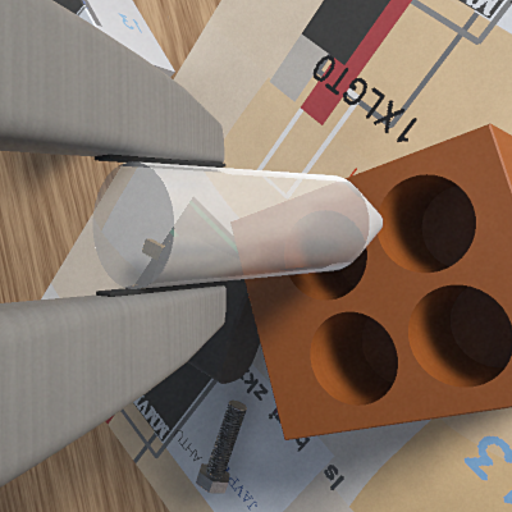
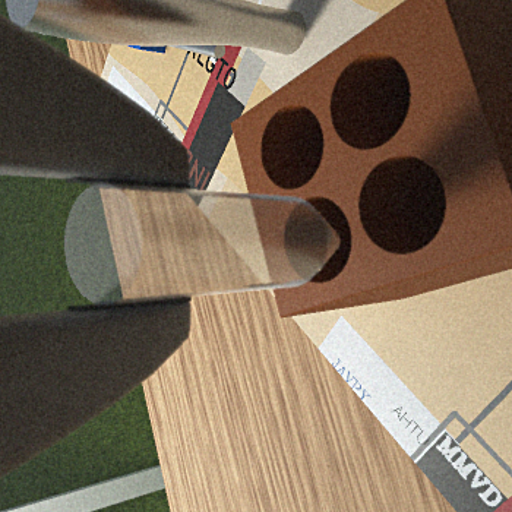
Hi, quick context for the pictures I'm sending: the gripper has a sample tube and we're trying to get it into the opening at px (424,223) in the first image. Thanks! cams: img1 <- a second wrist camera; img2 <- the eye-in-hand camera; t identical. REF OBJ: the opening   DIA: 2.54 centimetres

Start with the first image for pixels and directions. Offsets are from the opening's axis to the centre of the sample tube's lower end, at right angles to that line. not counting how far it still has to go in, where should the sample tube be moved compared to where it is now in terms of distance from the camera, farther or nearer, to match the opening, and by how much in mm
nearer, 11.0 mm

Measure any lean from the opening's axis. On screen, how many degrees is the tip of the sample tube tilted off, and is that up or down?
3°, up

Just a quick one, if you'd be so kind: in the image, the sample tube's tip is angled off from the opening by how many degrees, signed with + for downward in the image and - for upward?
-3°

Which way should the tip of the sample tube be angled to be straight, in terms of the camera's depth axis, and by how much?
Away from the camera, 9°
